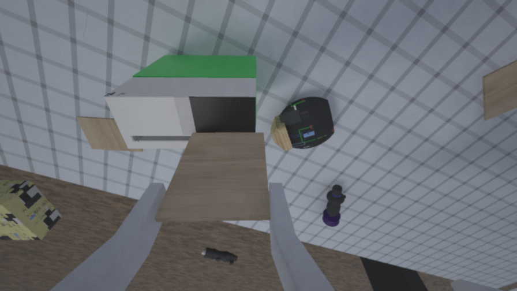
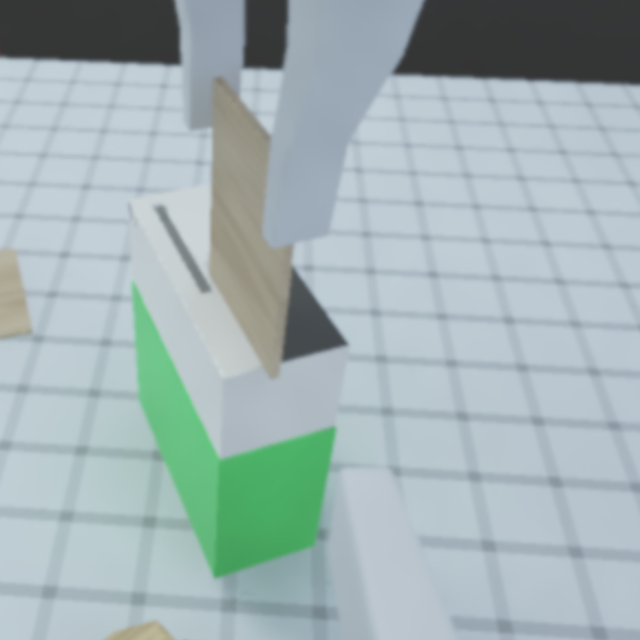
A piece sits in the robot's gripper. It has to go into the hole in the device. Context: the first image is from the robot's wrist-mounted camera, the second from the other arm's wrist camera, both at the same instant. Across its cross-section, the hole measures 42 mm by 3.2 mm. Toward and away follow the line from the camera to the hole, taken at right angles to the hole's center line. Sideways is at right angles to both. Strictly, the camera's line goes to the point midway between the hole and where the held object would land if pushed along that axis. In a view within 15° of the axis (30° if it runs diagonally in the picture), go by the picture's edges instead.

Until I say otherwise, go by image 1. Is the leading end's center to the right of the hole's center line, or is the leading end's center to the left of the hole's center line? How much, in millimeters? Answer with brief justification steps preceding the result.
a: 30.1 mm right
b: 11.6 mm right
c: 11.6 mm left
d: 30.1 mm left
Leading end at x=228, y=134, hole at x=168, y=138
Gap along the axis ≈ 0.4 mm
Pushed straight in, it lands at x=228, y=133
Its miss has a component of 53.5 px right
Scale that way ≈ 1.78 px/mm
Offset = 53.5 / 1.78 = 30.1 mm
Answer: a

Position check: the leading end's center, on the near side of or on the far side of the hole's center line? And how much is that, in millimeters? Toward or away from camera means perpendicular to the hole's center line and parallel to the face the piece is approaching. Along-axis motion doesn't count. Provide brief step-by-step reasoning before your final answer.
Image 1: leading end at x=228, y=134, hole at x=168, y=138
Image 2: leading end at x=241, y=322, hole at x=181, y=245
Let g be the gap along the axis, d the offset away from image 1's camera, and s the offset to the right in image 1
s ≈ 30.0 mm
In image 1 it looks -18.4 mm out along the axis: 0.64 g + 0.75 d - 0.14 s = -18.4
In image 2 it looks 15.0 mm across the axis (right is positive): -0.99 d - 0.14 s = 15.0
Solving: g = 0.5 mm, d = -19.4 mm
Answer: Near side, 19.4 mm
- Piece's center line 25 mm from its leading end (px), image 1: x=223, y=162
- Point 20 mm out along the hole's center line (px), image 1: x=155, y=160
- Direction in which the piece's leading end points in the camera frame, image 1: [-0.02, -0.60, 0.80]
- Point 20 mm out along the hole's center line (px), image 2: x=180, y=184
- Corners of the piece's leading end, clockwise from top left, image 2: x=208, y=273, x=216, y=272, x=279, y=377, x=270, y=380
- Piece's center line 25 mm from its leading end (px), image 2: x=246, y=243
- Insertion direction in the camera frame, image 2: [-0.01, 0.73, 0.69]
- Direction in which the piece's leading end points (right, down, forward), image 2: [-0.01, 0.72, 0.69]
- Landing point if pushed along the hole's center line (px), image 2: x=241, y=323
